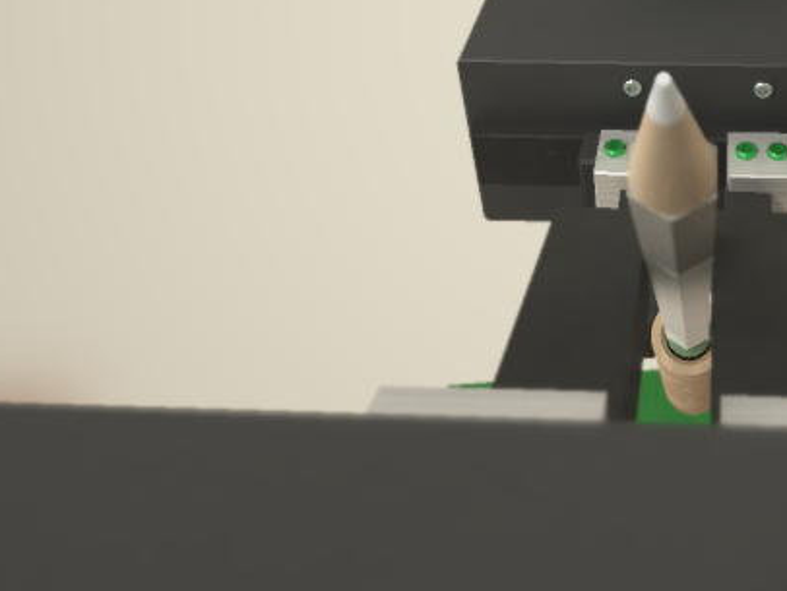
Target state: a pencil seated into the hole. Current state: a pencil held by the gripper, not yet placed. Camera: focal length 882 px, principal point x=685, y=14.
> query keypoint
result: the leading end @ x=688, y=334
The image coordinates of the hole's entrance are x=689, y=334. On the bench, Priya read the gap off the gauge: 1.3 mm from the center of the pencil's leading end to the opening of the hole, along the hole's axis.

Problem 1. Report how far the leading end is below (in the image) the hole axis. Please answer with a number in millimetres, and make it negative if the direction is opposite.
+0.2
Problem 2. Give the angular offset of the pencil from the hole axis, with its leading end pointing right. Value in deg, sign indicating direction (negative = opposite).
0
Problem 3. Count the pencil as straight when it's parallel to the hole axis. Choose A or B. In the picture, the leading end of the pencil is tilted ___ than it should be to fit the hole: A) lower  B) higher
B
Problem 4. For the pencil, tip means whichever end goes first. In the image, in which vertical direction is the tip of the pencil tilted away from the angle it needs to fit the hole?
Up
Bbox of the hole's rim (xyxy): [665, 310, 712, 359]
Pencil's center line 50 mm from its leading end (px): x=684, y=293
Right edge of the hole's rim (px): x=712, y=334
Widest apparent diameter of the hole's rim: 50 px
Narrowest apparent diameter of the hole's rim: 47 px
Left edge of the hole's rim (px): x=665, y=335
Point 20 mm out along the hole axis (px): x=686, y=312
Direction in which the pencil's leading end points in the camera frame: [0.02, 0.45, 0.89]
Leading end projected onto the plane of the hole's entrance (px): x=689, y=335
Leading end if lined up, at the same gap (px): x=688, y=333
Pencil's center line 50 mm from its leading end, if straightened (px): x=682, y=267
